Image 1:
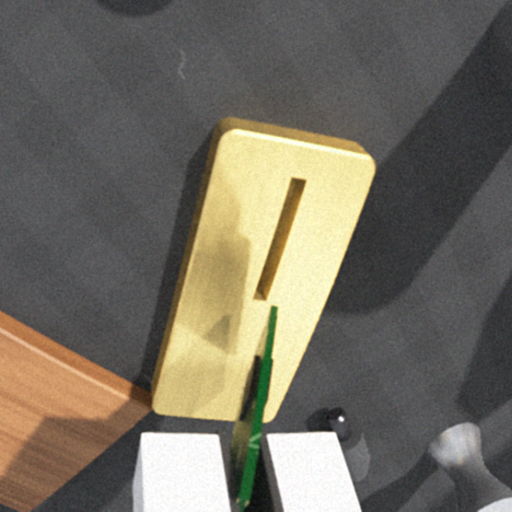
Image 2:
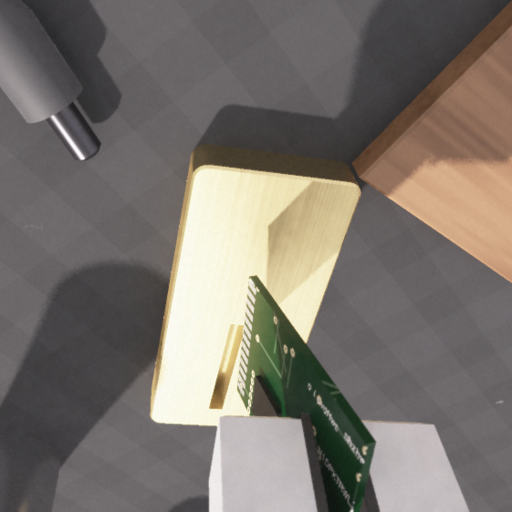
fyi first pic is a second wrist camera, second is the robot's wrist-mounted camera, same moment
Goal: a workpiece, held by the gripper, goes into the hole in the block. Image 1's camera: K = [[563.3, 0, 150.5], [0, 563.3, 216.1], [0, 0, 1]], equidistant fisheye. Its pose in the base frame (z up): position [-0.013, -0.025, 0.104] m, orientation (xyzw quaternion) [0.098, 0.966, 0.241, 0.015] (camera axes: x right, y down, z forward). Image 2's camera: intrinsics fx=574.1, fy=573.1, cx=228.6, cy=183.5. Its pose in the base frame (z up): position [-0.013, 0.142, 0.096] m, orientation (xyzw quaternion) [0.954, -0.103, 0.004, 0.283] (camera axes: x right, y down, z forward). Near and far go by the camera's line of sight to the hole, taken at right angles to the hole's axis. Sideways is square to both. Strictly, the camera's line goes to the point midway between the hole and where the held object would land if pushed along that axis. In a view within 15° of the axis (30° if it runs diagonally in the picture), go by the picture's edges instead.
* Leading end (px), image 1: (259, 349)
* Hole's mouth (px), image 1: (278, 243)
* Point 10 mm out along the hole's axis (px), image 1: (290, 270)
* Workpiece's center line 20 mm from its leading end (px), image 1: (245, 428)
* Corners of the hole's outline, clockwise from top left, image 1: (291, 176), (307, 179), (266, 301), (251, 299)
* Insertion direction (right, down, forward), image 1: [-0.02, -0.47, 0.88]
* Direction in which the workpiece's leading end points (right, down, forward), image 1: [0.25, -0.57, 0.78]
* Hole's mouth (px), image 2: (226, 369)
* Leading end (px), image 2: (245, 334)
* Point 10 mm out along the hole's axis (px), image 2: (228, 407)
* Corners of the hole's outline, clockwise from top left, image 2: (230, 324), (245, 325), (222, 409), (208, 408)
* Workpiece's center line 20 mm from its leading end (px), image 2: (288, 407)
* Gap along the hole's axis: 8.5 mm
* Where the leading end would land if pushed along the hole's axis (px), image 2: (242, 303)
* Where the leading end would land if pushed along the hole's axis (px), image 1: (252, 323)
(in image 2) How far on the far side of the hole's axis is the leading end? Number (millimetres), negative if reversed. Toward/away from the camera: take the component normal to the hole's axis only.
-20.3
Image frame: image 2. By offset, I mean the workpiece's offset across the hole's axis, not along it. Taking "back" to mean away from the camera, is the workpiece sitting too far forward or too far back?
too far forward
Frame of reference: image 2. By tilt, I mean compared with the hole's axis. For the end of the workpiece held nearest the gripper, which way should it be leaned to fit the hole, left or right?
left
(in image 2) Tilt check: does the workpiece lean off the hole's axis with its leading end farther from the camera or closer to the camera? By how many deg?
7.2° farther
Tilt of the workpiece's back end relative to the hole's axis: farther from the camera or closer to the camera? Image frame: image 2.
Closer
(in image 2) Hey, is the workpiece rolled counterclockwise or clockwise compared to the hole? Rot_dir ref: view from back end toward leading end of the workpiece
Counterclockwise
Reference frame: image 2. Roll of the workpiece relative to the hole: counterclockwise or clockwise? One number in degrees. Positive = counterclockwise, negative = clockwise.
3.8
